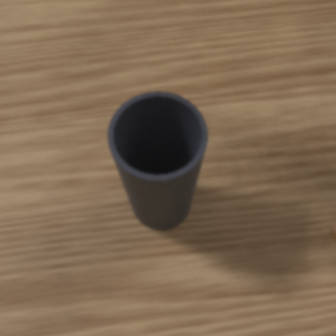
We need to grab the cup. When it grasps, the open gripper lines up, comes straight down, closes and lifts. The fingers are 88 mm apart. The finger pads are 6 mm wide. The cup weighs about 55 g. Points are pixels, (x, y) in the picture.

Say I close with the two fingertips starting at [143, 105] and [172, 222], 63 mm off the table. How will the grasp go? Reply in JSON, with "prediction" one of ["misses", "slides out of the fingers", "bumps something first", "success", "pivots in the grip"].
{"prediction": "success"}
